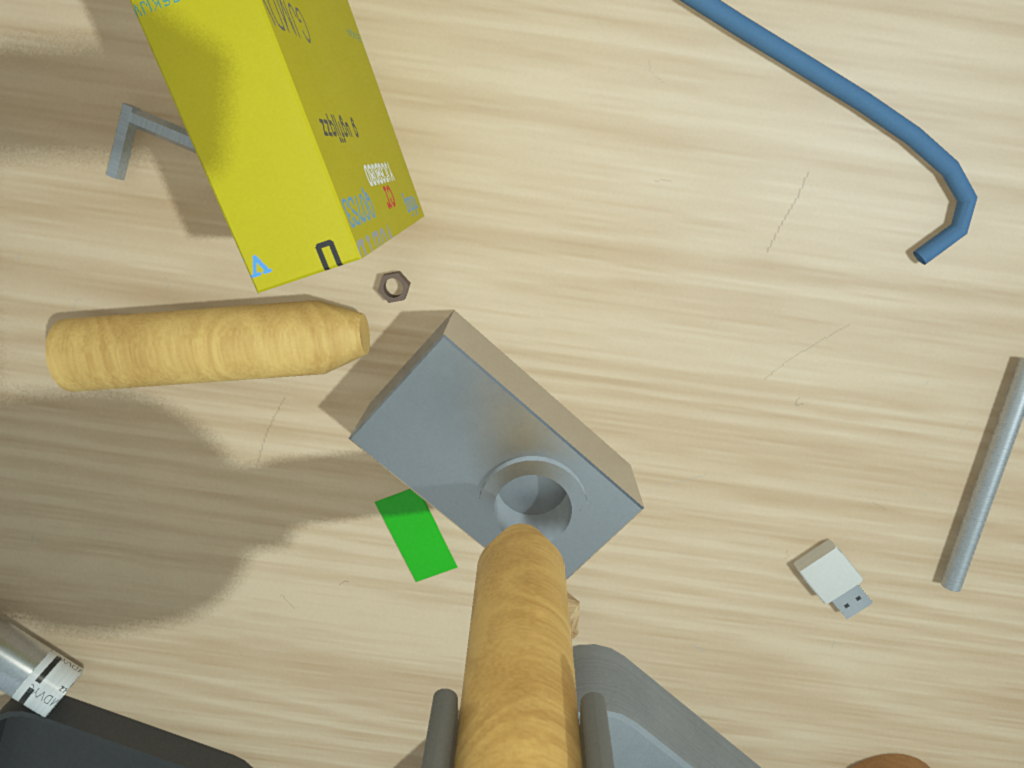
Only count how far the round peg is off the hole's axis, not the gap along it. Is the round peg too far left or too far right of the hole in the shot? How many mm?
Left, 4 mm
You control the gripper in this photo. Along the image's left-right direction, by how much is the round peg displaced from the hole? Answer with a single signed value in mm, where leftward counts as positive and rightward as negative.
+4 mm
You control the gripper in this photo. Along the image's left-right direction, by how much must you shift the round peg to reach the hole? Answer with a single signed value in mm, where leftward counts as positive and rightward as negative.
-4 mm
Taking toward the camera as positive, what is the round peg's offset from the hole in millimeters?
-2 mm
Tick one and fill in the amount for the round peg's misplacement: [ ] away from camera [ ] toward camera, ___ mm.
Away from camera, 2 mm
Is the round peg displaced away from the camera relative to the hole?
Yes
